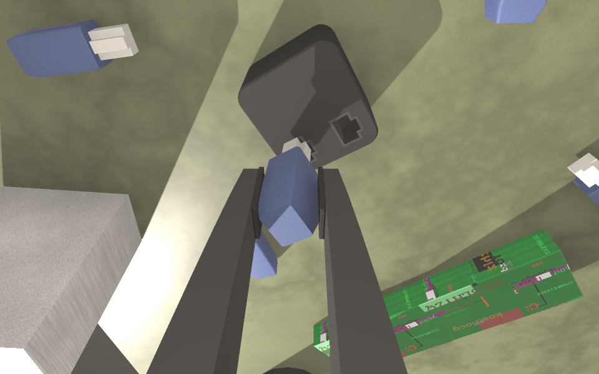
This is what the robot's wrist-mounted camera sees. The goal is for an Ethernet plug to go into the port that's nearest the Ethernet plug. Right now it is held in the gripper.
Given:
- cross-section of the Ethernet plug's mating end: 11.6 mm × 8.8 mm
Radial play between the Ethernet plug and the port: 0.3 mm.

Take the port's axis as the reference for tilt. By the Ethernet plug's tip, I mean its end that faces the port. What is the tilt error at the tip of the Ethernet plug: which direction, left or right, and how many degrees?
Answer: Right, 3°
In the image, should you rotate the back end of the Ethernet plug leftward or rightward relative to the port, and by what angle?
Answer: Rightward, 3°
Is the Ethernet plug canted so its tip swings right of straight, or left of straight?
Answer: Right
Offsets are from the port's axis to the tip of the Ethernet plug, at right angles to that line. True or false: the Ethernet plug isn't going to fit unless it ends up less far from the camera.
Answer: False
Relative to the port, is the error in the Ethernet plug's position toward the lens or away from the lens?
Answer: Toward the lens
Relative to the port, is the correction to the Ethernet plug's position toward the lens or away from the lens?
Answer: Away from the lens
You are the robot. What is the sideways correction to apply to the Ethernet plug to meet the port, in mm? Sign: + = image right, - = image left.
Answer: +1.5 mm
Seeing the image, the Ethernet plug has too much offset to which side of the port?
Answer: The left
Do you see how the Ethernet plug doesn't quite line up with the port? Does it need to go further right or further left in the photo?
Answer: It needs to go further right.
